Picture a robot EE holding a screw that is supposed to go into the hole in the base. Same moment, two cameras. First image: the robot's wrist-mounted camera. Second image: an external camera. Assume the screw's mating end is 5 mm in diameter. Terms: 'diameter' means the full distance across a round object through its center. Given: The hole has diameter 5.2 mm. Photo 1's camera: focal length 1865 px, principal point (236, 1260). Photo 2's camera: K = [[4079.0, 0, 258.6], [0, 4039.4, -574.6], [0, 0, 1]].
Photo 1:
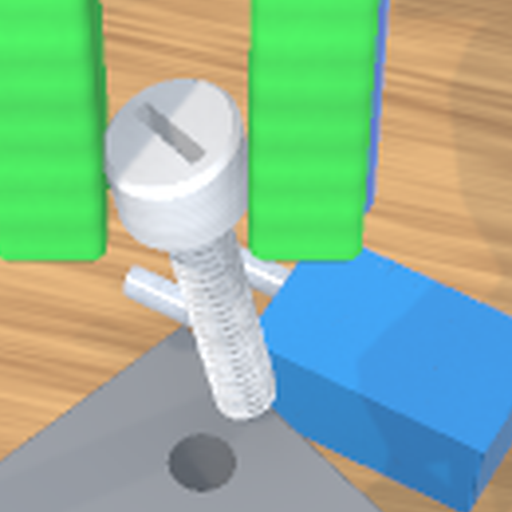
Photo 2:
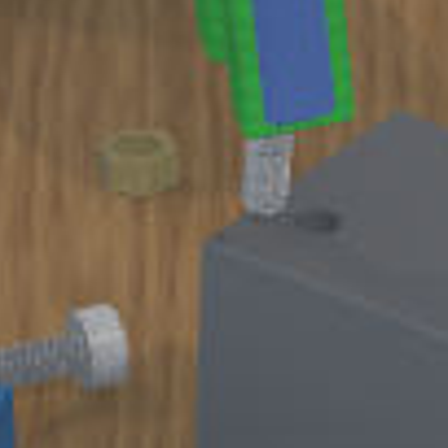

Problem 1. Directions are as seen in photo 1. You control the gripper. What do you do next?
Tilt the screw's back end 12 degrees right, pivoting on its tip. Shift the screw 3.5 mm left and 5.3 mm closer to the camera. Then guide it straight in.
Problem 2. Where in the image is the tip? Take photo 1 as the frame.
(246, 393)
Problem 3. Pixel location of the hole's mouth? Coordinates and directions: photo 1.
(202, 462)
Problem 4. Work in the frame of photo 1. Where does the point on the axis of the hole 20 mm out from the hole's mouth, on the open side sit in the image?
(196, 260)
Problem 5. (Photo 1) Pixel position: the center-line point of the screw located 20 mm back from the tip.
(185, 188)
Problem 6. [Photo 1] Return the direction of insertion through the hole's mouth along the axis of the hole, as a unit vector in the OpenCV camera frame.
[0.00, 0.26, 0.96]
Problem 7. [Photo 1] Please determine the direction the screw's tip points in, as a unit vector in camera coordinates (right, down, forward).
[0.21, 0.25, 0.94]
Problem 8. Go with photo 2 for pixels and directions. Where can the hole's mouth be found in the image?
(317, 221)
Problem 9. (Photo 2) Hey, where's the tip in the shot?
(263, 200)
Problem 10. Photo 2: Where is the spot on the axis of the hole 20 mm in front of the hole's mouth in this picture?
(324, 59)
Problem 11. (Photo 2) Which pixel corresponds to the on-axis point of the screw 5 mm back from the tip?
(267, 166)
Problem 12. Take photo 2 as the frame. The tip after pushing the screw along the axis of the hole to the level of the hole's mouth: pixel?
(263, 210)
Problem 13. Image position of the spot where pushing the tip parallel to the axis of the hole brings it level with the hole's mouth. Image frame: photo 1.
(246, 404)
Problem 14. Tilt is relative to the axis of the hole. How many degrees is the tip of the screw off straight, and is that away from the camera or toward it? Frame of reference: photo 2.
12°, away from the camera
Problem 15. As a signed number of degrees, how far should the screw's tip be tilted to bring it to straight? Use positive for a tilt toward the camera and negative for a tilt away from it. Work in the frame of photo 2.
+12°
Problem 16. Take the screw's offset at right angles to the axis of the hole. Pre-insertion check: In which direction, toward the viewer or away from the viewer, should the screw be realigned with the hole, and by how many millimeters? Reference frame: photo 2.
Toward the viewer, 2.0 mm
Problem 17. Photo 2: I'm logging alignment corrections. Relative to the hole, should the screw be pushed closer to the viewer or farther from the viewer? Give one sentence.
It should be pushed closer to the viewer.
